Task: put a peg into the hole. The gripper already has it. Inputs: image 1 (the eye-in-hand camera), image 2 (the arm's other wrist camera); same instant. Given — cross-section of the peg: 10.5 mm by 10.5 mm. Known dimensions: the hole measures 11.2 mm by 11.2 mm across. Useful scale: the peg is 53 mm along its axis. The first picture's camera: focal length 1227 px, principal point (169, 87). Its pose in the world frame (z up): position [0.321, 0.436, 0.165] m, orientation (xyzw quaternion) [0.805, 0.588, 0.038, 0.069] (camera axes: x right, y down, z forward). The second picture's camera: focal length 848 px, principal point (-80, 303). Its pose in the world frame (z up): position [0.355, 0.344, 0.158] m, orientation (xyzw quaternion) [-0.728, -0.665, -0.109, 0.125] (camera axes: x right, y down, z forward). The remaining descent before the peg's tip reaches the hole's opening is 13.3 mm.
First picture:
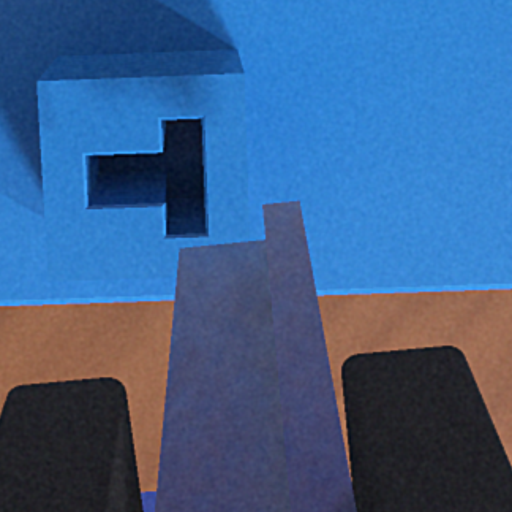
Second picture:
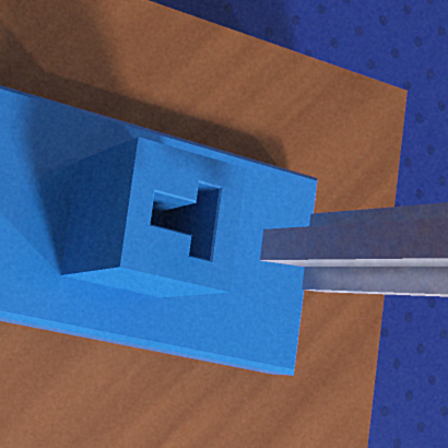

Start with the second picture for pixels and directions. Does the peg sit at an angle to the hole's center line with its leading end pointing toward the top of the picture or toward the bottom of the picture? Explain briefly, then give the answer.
Leading end at (293, 249)
20 mm back along its center line: (416, 246)
If it were straight, that would be at (422, 232)
The difference has a component of 12.2 px toward the bottom of the picture
At about 8.69 px/mm, that's 12.2 / 8.69 = 1.4 mm
Its rear end leans asin(1.4 / 20) = 4° that way, so its leading end points toward the top of the picture
Final answer: up
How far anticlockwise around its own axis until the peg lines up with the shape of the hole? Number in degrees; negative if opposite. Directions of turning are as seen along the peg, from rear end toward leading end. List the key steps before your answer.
Across its leading end, its midline runs from (289, 287) to (298, 211)
Matched to the hole, that would run from (286, 287) to (300, 212)
So it's rolled about 4° anticlockwise
Final answer: -4
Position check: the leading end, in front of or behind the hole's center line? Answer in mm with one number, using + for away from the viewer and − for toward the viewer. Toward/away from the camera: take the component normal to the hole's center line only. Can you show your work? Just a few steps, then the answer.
The second picture: leading end at (293, 249), hole at (185, 215)
The first picture: leading end at (243, 265), hole at (145, 179)
Let g be the gap along the axis, d the offset away from the second picture's camera, and s the offset downward in the second picture
s ≈ 7.4 mm
In the second picture it looks 13.0 mm out along the axis: 0.6 g + 0.8 d - 0.04 s = 13.0
In the first picture it looks 9.5 mm across the axis (right is positive): 0.85 d + 0.53 s = 9.5
Solving: g = 13.4 mm, d = 6.6 mm
Final answer: 6.6
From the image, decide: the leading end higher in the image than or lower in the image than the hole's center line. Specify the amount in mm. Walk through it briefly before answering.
Leading end at (293, 249), hole at (185, 215)
Gap along the axis ≈ 13.3 mm
Pushed straight in, it lands at (228, 258)
Its miss has a component of 49.0 px toward the bottom of the picture
Scale that way ≈ 6.63 px/mm
Offset = 49.0 / 6.63 = 7.4 mm
Final answer: 7.4 mm lower
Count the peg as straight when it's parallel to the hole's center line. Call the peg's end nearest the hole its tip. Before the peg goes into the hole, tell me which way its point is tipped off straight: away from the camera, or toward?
Away
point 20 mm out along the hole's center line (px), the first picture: (135, 237)
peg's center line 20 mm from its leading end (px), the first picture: (248, 375)
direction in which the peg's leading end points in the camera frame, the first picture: [0.04, -0.24, 0.97]
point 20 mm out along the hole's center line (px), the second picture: (282, 194)
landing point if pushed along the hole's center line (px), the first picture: (238, 223)
